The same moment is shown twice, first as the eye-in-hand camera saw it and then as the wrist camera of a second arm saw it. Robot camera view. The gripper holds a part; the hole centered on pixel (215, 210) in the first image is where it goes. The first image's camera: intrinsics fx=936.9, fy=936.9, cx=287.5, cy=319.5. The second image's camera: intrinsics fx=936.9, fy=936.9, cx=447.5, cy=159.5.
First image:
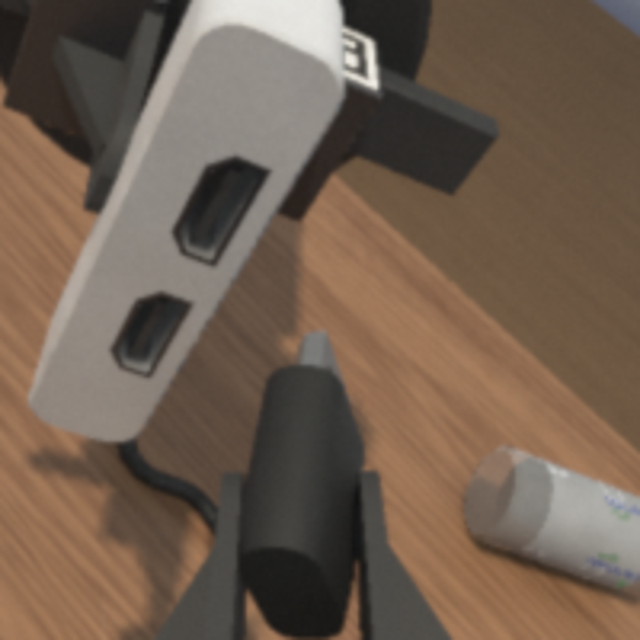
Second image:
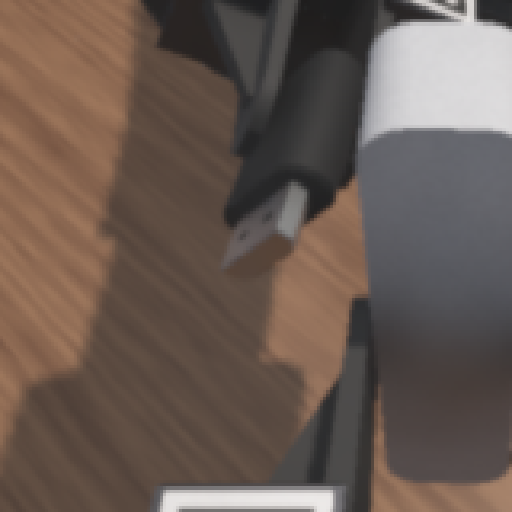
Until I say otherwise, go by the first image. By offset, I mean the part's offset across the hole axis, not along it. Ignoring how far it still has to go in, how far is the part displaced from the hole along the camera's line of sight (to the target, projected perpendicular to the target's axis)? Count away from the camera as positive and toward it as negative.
+25.6 mm
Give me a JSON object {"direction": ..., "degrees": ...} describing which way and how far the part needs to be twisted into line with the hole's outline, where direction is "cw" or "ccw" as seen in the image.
{"direction": "cw", "degrees": 42}
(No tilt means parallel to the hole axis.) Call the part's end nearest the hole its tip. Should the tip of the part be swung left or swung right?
It should be swung left.
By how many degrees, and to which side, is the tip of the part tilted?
6° to the right
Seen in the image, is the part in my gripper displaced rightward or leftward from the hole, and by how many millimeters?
Rightward, 14.8 mm
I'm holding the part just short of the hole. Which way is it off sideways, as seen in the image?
Right.
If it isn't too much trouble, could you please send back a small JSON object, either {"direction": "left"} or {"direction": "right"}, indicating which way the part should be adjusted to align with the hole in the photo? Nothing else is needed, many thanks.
{"direction": "left"}
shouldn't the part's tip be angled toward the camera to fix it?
yes
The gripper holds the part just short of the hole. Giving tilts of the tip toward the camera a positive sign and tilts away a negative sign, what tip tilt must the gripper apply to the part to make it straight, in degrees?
+2°
